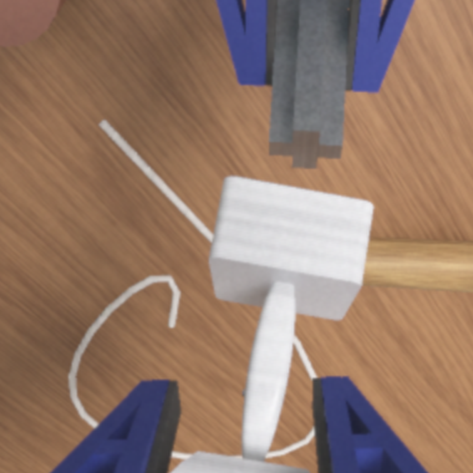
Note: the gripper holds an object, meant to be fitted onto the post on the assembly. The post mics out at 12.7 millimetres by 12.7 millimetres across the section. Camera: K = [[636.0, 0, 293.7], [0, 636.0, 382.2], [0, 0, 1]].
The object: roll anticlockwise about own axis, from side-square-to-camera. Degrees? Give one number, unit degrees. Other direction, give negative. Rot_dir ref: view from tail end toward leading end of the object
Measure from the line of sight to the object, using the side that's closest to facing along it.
0
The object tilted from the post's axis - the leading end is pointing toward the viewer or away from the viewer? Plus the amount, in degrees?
0°
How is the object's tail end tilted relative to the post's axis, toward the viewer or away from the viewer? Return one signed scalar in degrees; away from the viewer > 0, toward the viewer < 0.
0
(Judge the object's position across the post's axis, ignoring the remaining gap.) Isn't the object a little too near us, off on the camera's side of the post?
No
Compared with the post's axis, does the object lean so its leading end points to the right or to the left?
Right
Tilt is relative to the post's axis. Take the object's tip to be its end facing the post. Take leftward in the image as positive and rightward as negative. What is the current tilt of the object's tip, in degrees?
-6°
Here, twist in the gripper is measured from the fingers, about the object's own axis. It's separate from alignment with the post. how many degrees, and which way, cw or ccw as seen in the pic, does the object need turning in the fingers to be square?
3° ccw
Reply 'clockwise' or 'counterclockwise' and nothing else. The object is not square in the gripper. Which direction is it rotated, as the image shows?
clockwise
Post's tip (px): (305, 150)
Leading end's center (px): (294, 218)
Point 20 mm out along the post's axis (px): (299, 260)
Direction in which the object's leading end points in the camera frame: [0.16, -0.97, 0.15]
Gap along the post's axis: 12 mm
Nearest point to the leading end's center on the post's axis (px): (301, 214)
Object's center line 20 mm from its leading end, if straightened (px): (288, 330)
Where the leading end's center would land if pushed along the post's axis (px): (298, 154)
